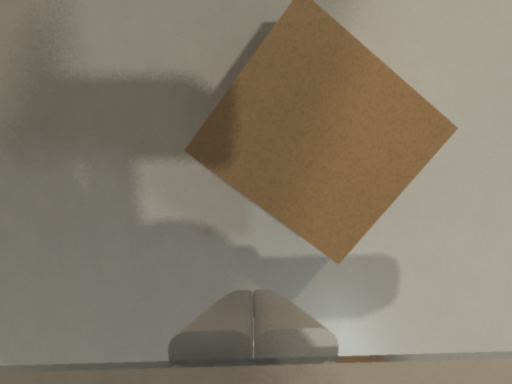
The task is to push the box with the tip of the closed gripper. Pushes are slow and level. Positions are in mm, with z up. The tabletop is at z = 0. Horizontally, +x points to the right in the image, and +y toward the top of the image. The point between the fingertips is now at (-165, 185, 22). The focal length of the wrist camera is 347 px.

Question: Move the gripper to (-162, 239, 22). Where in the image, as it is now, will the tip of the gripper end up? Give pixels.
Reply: (263, 151)

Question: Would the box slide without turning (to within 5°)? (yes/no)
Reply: no
